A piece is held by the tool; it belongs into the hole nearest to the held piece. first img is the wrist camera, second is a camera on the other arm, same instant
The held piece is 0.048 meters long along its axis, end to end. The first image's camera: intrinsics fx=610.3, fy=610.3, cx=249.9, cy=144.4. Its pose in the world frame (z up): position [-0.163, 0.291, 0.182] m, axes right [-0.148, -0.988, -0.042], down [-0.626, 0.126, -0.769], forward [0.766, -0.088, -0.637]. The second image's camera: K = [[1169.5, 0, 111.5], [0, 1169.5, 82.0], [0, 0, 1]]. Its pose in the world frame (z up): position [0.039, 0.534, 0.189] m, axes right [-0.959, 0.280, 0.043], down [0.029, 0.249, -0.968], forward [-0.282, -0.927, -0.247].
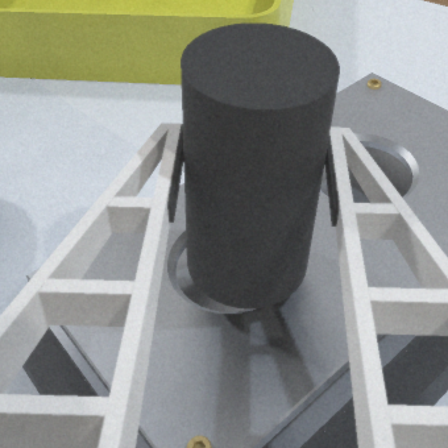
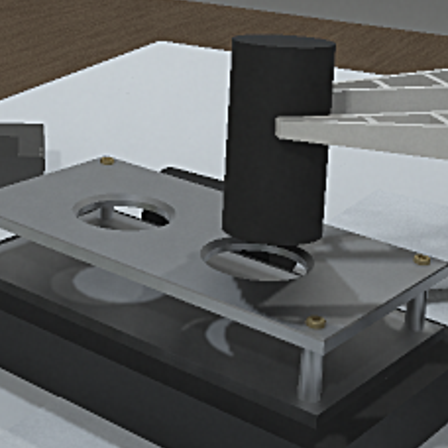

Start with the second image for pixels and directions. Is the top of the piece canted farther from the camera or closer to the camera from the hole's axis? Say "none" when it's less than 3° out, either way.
farther
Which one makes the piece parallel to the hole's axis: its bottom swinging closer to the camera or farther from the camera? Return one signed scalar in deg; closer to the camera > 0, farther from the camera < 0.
-5
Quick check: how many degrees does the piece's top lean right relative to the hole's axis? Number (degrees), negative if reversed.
-1
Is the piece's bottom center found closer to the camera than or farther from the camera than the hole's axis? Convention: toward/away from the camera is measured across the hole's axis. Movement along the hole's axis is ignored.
farther
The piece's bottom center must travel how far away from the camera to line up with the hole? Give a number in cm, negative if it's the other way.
-0.48
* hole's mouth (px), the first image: (231, 259)
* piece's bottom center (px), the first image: (247, 257)
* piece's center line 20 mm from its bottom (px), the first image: (251, 188)
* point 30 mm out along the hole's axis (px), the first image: (221, 155)
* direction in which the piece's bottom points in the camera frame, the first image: [-0.05, 0.76, 0.64]
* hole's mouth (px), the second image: (257, 257)
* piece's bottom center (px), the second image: (271, 230)
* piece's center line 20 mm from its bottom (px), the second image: (276, 152)
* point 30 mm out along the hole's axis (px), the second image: (266, 141)
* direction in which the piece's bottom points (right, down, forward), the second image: [-0.04, 0.99, 0.16]
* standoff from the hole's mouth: 0.55 cm
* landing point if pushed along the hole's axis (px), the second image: (270, 251)
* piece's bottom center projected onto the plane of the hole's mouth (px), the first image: (248, 274)
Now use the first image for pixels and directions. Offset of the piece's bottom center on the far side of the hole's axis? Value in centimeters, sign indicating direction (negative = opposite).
-0.46
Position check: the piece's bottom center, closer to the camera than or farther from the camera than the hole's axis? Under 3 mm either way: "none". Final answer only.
closer
